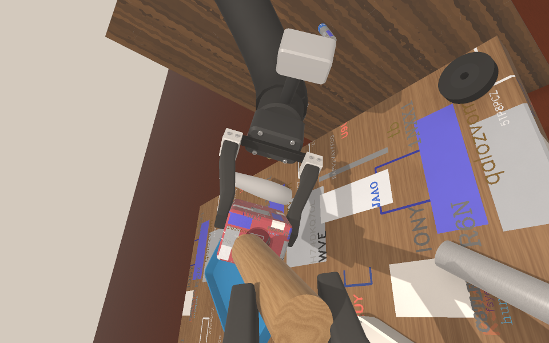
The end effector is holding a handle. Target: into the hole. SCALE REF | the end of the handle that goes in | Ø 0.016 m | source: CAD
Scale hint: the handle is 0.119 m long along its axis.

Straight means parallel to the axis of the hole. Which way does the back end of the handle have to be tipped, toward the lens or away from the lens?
Away from the lens

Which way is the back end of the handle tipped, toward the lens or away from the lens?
Toward the lens

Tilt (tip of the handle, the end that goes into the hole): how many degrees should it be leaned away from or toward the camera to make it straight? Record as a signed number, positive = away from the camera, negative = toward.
-3°

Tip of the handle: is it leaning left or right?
Left.

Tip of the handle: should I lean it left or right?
Right.

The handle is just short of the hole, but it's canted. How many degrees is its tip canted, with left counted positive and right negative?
+10°

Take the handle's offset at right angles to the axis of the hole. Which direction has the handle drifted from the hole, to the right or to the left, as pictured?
It has drifted to the left.

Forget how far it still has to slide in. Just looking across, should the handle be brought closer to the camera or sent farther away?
closer

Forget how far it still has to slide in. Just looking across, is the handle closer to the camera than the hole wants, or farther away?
farther away
